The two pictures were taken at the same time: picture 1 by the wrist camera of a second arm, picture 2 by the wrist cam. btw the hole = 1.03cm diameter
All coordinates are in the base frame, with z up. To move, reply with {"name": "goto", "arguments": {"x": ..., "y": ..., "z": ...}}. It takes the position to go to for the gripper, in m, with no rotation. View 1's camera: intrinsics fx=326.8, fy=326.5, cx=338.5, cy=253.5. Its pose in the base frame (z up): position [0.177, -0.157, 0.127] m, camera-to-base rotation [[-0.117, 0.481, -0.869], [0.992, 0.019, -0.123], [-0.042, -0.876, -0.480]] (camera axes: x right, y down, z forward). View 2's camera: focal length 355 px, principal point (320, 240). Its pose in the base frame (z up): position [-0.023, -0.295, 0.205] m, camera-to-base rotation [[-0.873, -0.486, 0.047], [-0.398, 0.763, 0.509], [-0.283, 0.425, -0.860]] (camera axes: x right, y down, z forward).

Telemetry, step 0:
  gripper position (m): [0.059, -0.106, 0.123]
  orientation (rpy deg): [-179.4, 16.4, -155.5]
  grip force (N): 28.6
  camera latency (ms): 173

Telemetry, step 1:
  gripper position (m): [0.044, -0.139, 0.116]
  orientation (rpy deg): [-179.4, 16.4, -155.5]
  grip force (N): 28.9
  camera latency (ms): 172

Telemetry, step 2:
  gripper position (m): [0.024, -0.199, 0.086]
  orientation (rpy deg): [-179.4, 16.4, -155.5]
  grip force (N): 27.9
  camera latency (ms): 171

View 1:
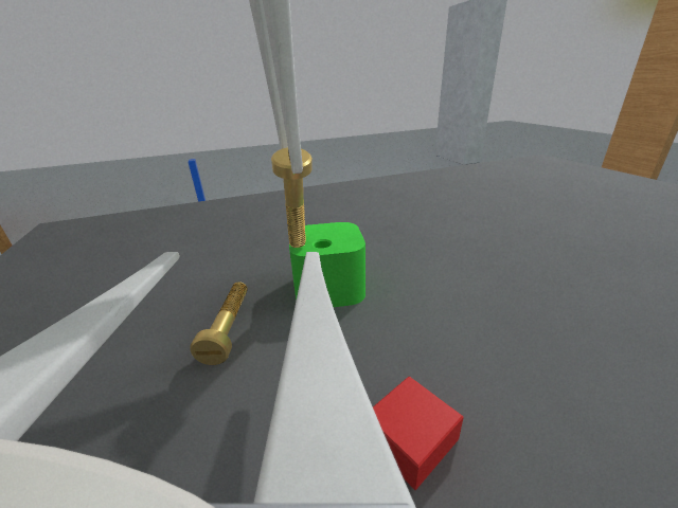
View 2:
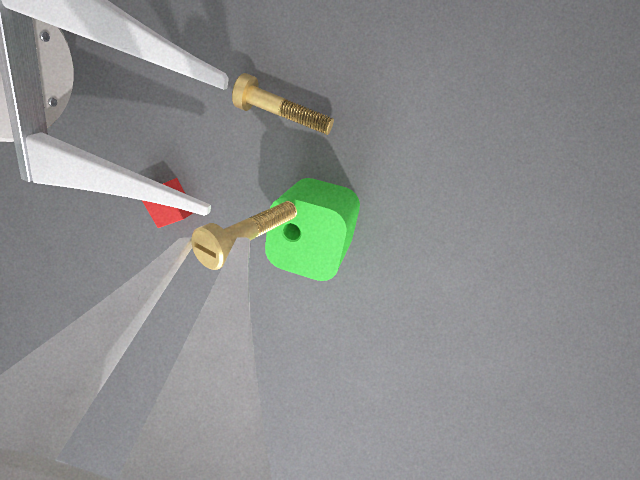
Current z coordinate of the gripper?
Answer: 0.086 m
